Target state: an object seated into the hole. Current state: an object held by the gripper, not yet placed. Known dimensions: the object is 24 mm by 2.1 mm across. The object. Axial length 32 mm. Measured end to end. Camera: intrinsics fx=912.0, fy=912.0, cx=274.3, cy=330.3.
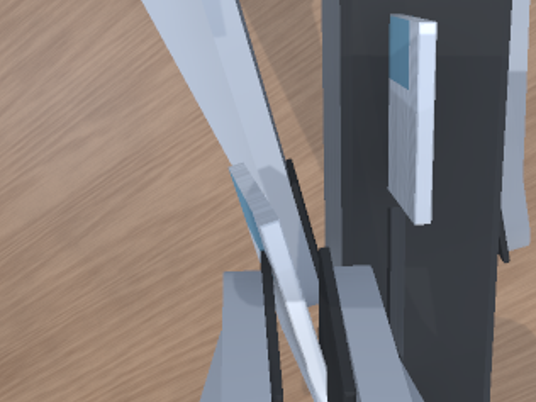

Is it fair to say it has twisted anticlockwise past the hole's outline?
Yes
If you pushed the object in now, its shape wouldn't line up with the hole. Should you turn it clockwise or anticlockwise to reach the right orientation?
Turn it clockwise.
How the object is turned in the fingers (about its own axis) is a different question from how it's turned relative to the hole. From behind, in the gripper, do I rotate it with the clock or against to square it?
with
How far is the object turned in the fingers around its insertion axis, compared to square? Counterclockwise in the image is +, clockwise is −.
15°
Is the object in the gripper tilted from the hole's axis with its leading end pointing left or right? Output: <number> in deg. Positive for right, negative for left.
-6
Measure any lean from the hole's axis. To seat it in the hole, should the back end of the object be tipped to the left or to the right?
left
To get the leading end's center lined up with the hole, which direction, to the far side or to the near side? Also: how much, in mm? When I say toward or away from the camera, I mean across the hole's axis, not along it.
far side, 15.2 mm
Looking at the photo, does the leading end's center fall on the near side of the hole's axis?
yes
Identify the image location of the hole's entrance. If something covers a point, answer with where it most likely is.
(395,287)
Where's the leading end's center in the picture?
(262,247)
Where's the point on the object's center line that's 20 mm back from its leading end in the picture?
(285,293)
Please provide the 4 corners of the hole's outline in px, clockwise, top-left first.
(387,207), (405,206), (403,361), (386,362)
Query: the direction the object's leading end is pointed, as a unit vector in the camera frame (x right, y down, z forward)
[-0.15, -0.35, 0.92]
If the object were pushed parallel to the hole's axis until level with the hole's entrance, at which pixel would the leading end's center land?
(260,230)
